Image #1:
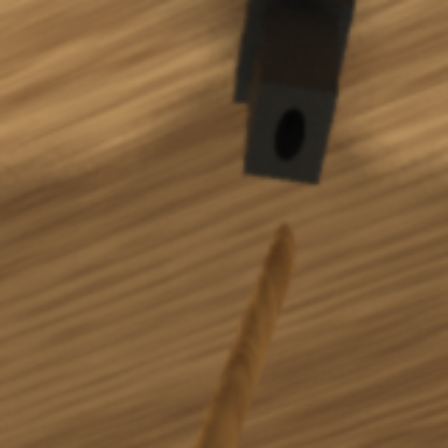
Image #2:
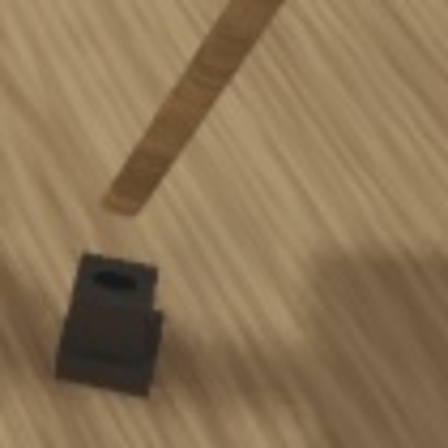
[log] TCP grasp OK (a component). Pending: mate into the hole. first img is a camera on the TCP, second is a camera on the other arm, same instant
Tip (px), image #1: (284, 252)
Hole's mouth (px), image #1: (289, 135)
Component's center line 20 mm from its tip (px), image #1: (260, 318)
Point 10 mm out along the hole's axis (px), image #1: (288, 183)
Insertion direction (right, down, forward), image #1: [0.01, -0.53, 0.85]
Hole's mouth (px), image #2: (114, 281)
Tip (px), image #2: (117, 210)
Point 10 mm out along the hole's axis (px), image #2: (117, 251)
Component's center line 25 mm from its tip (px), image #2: (180, 116)
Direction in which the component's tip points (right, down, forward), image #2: [-0.36, 0.59, 0.72]
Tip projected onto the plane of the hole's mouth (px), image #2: (112, 280)
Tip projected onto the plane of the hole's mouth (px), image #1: (288, 137)
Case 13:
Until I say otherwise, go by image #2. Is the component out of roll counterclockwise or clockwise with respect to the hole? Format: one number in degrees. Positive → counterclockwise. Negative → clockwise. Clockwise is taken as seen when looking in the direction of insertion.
10
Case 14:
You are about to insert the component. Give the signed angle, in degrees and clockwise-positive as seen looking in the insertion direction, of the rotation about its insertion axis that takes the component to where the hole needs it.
+10°
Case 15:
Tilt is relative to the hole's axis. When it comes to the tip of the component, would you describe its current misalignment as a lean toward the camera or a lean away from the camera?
Toward
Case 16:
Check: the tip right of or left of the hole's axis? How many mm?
0.4 mm left
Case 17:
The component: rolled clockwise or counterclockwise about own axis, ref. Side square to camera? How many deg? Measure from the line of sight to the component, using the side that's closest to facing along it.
Can't tell exactly from this view: probably between 19° counterclockwise and 49° counterclockwise. I'd look again from closer, or from another side.
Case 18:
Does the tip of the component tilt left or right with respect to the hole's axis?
Left
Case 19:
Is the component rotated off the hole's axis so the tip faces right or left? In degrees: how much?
20° left
